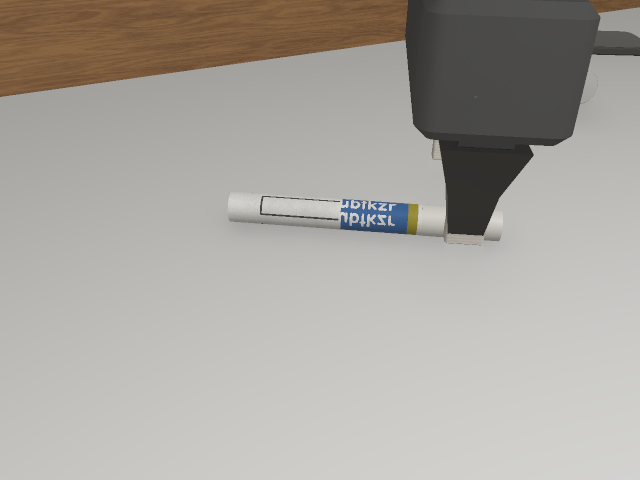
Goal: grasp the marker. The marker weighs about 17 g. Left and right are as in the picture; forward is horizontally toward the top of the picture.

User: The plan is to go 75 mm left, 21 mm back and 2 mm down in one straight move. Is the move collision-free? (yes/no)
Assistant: yes
